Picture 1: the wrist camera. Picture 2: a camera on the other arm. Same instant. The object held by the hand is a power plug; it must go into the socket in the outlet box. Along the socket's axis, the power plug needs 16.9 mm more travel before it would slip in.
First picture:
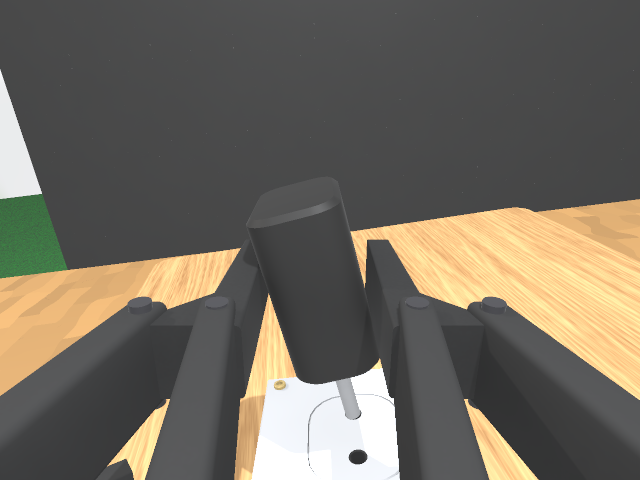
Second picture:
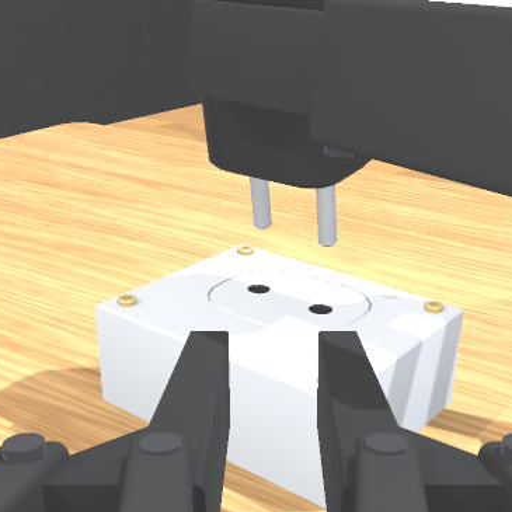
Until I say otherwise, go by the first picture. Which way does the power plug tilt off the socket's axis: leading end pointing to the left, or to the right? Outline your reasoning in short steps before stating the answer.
Leading end at (351, 393)
50 mm back along its center line: (309, 249)
If it were straight, that would be at (334, 245)
The difference has a component of 25.6 px to the left
At about 3.61 px/mm, that's 25.6 / 3.61 = 7.1 mm
Its rear end leans asin(7.1 / 50) = 8° that way, so its leading end points to the right
=> Right
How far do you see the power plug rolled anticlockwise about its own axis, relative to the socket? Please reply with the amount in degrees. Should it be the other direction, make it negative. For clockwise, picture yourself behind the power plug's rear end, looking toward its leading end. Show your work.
Across its leading end, its midline runs from (344, 395) to (357, 392)
Matched to the socket, that would run from (344, 395) to (357, 392)
So it's rolled about 0°
=> 0
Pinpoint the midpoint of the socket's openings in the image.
(355, 433)
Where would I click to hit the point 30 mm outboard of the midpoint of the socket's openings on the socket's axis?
(346, 356)
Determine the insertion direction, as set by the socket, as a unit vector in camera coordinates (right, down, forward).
[0.12, 0.93, 0.34]
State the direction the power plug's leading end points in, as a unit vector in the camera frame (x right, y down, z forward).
[0.26, 0.91, 0.33]
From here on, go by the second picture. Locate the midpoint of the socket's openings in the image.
(289, 298)
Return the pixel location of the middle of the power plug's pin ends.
(294, 234)
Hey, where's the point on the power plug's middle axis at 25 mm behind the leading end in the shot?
(287, 131)
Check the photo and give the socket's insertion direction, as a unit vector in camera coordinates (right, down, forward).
[-0.02, 0.89, 0.45]
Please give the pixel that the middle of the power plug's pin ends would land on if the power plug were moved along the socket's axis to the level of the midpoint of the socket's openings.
(292, 299)
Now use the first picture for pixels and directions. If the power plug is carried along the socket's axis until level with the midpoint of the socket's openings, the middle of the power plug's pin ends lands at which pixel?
(356, 436)
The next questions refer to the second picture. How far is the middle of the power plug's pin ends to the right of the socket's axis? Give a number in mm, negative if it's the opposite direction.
0.8
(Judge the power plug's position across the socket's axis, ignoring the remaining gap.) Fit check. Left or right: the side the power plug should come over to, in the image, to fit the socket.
Left
